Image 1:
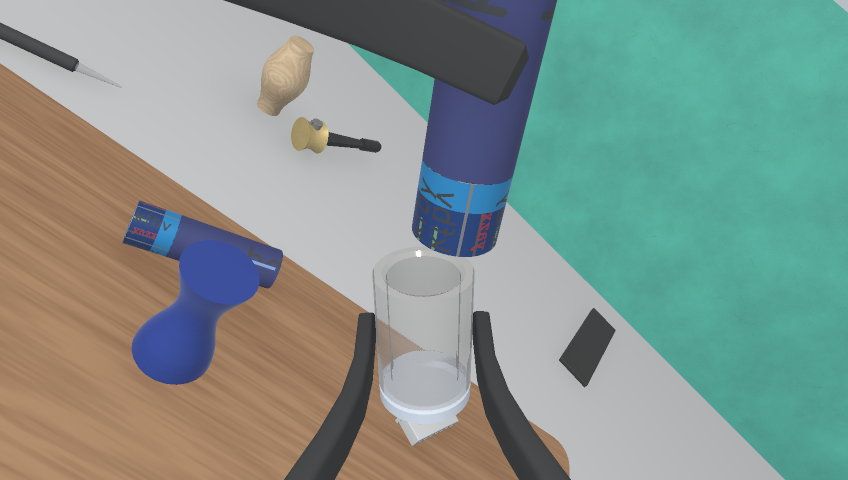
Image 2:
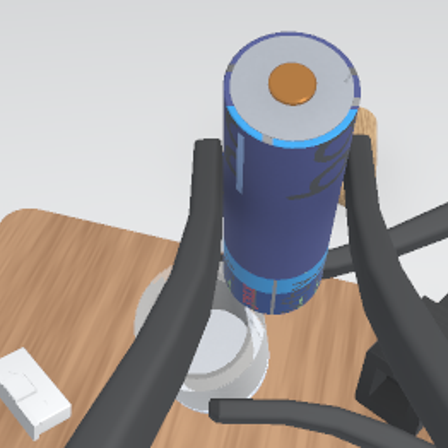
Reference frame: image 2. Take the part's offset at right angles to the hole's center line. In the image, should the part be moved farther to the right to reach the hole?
No

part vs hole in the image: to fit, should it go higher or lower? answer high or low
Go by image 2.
low

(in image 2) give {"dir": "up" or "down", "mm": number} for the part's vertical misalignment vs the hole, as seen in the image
{"dir": "up", "mm": 7.5}

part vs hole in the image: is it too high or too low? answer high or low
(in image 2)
high

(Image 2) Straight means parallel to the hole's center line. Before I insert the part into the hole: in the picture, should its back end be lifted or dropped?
Dropped

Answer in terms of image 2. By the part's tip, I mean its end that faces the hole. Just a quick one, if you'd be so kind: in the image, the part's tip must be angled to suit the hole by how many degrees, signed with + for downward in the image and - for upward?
-9°

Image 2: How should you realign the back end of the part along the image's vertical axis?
Tilt it down

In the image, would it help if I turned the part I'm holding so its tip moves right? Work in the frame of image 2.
Yes

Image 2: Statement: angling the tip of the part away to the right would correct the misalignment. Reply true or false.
true

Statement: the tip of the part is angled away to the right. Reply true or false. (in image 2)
false
